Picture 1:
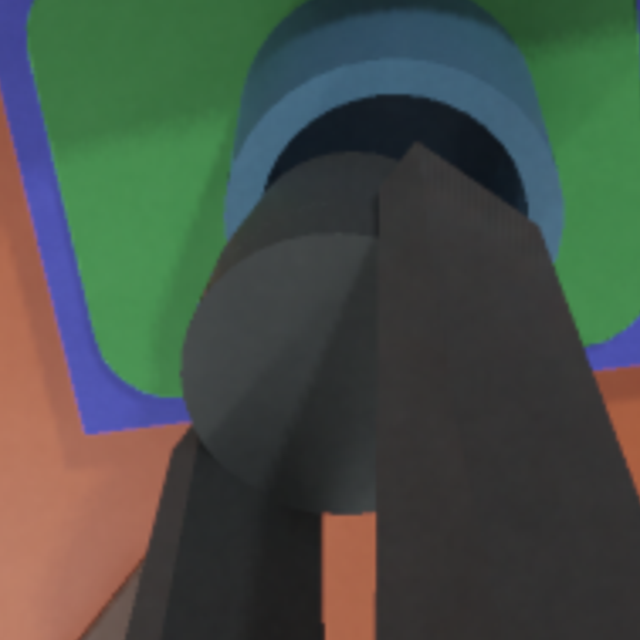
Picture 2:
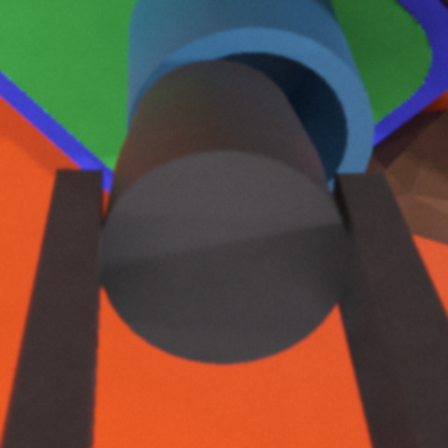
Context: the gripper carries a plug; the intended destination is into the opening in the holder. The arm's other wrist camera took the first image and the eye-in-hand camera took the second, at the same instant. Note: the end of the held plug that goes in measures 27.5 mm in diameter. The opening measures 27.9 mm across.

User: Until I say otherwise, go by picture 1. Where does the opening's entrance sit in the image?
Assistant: x=393, y=221

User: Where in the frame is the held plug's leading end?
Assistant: x=354, y=255

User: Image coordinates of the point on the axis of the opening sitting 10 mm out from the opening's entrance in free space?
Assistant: x=396, y=260

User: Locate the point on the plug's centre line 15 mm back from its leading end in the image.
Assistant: x=346, y=318

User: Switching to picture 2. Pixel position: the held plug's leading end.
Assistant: x=213, y=133

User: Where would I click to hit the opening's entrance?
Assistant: x=250, y=138

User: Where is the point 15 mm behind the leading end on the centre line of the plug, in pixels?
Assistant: x=218, y=196

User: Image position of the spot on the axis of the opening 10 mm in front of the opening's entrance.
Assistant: x=257, y=181

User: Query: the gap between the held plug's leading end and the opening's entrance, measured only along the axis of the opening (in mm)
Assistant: 1

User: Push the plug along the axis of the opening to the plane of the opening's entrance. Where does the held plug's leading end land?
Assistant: x=213, y=130

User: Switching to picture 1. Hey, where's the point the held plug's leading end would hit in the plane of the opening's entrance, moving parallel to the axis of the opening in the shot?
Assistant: x=354, y=253

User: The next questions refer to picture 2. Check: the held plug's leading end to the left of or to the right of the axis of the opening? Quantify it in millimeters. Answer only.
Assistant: 5 mm left

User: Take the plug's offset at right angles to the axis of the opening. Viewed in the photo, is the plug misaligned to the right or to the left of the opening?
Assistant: Left

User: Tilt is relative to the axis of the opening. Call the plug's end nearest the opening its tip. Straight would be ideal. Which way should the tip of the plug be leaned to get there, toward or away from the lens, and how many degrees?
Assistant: Toward the lens, 2.7°

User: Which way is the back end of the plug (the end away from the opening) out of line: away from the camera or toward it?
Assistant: Toward it

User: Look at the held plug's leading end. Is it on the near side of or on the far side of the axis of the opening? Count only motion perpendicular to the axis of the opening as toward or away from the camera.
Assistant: Near side

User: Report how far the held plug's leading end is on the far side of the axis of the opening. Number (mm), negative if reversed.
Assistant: -2

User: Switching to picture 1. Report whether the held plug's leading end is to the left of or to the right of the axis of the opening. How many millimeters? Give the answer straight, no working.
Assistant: 4 mm left

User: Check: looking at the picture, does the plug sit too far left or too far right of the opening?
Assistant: Too far left
